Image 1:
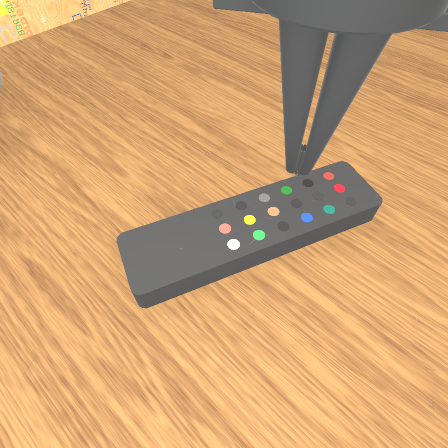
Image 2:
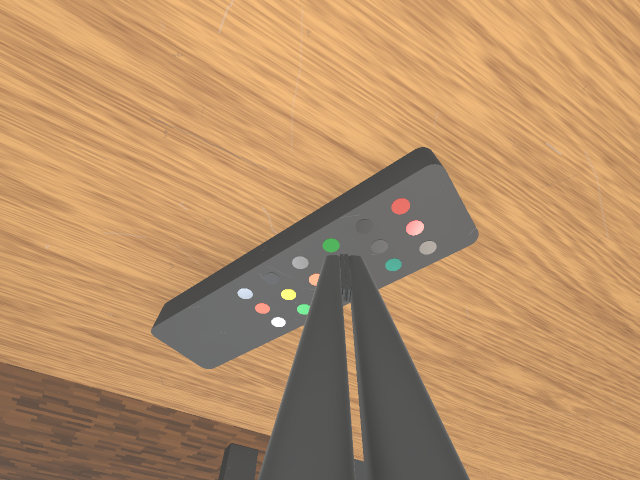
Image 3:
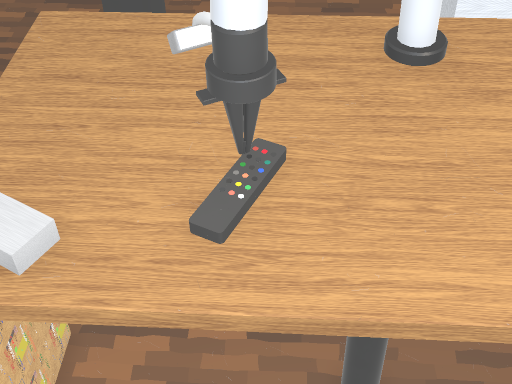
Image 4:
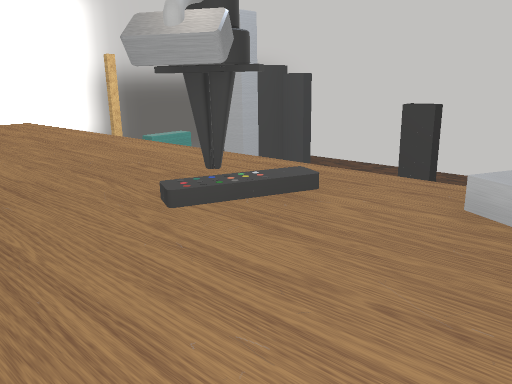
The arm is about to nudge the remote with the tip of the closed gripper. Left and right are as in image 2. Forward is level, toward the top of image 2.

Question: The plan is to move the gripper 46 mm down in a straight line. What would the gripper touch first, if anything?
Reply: The remote
